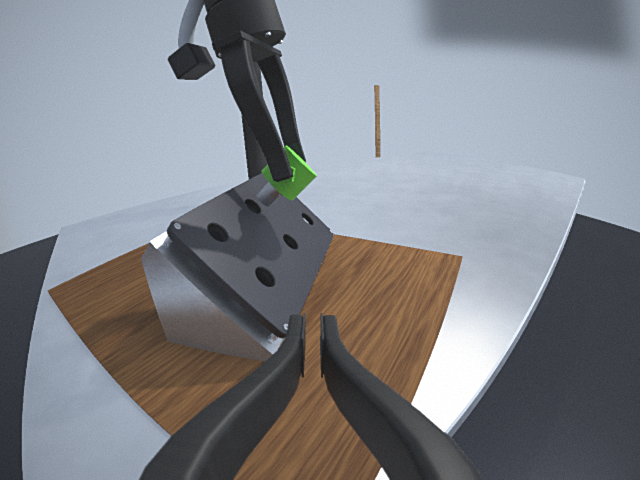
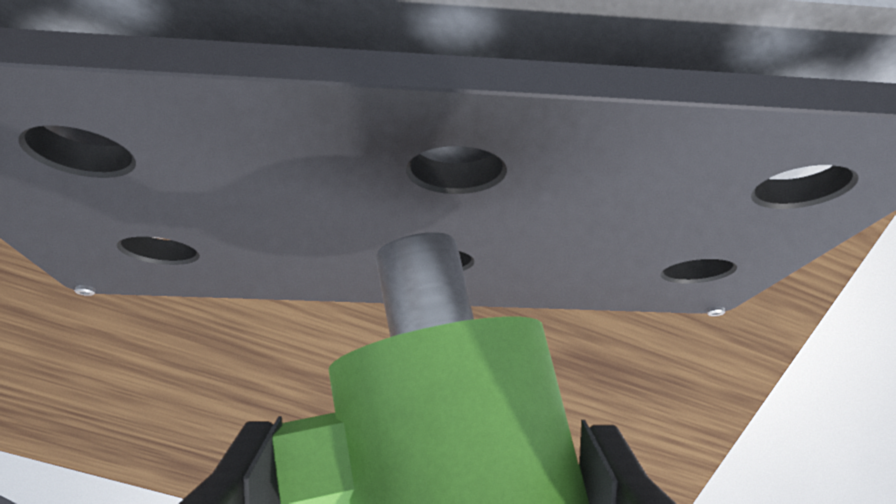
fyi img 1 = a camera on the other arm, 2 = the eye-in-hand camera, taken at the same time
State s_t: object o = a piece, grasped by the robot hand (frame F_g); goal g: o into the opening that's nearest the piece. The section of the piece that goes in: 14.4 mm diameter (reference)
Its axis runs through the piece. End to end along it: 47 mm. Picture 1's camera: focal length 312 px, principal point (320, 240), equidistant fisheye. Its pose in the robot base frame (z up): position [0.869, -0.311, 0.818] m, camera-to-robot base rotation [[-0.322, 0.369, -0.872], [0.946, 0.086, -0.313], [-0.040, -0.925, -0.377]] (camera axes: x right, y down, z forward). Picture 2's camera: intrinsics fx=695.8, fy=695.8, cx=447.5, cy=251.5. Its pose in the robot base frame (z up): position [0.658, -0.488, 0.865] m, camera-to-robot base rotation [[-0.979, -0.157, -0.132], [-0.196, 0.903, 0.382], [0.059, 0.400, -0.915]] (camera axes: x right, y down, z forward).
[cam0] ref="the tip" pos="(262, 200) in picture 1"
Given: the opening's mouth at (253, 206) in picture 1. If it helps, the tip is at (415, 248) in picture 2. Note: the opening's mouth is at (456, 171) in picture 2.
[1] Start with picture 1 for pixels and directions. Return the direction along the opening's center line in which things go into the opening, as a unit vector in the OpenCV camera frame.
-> [-0.67, 0.63, 0.41]

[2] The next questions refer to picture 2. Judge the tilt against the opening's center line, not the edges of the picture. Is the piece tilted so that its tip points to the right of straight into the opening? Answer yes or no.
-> no

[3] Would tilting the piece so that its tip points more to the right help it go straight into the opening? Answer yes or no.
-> yes

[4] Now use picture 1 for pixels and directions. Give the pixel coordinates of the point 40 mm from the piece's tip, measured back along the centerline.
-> (295, 166)

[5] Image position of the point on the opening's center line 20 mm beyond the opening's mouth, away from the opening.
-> (266, 190)

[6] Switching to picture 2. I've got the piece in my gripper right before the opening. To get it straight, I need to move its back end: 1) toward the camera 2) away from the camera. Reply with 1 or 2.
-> 1

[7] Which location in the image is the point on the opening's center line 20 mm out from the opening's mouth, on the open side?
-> (456, 278)

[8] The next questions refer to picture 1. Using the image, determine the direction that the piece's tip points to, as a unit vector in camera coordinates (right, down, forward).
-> [-0.71, 0.68, 0.20]

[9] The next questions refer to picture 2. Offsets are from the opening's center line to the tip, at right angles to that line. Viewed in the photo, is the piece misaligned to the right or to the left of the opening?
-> Left

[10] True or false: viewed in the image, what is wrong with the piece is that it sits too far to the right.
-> False

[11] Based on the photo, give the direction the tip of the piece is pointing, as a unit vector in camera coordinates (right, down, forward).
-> [-0.21, -0.93, 0.32]

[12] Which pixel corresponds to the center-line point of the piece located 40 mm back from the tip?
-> (464, 483)

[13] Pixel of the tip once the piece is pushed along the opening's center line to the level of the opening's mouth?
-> (417, 180)

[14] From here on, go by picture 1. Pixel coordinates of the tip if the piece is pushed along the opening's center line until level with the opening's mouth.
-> (253, 211)

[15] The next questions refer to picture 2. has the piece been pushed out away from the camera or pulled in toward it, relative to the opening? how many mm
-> pushed out away from the camera, 3 mm
